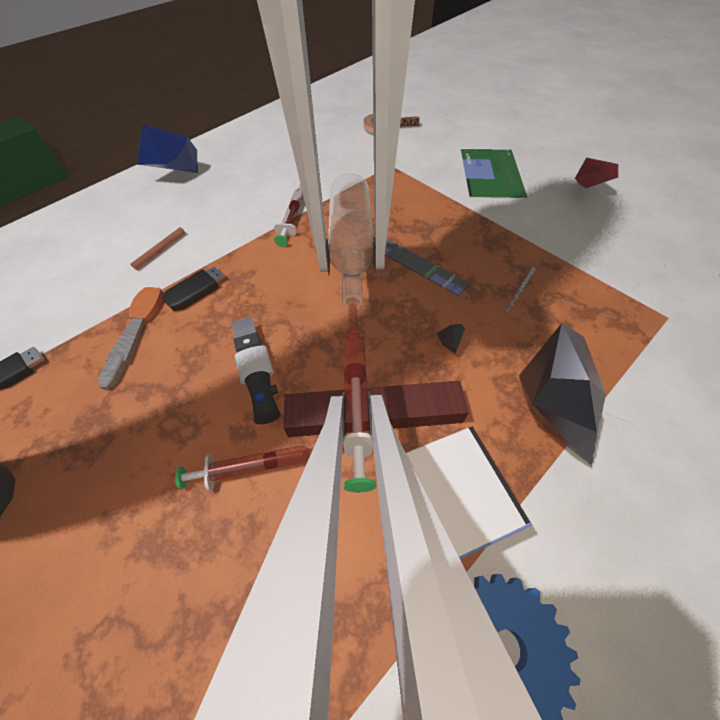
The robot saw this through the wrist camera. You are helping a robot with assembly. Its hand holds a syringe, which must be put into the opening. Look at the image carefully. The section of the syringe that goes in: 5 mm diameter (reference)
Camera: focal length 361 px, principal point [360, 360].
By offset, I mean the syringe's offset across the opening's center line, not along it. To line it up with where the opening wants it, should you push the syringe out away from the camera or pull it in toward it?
Pull in
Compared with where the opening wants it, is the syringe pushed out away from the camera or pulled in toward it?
Pushed out
